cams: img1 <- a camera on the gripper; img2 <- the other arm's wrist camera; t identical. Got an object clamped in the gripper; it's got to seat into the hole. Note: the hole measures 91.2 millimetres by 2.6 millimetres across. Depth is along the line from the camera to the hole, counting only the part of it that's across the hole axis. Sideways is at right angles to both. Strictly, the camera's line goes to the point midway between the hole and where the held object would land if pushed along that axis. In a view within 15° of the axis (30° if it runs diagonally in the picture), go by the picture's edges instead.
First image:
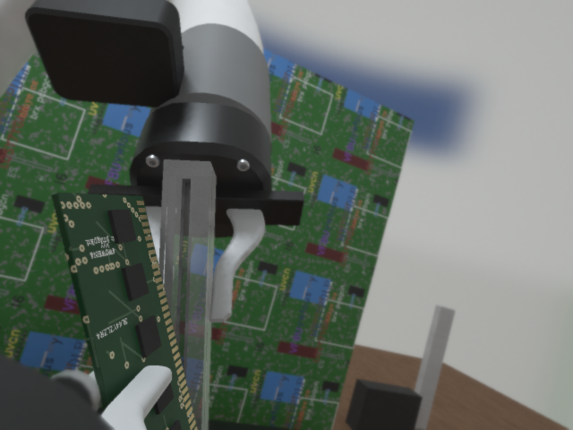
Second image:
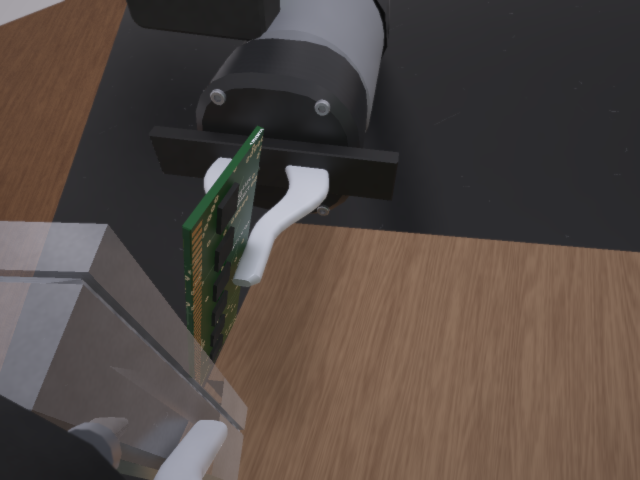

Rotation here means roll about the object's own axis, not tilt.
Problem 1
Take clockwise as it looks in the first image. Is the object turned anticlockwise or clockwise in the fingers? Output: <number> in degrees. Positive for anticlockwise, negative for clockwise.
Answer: 14
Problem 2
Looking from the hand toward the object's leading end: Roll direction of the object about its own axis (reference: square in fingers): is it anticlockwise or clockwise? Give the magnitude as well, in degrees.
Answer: 14° anticlockwise
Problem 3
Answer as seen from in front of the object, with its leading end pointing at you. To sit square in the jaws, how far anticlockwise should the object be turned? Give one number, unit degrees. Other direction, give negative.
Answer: 14
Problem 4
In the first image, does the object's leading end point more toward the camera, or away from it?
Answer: Away
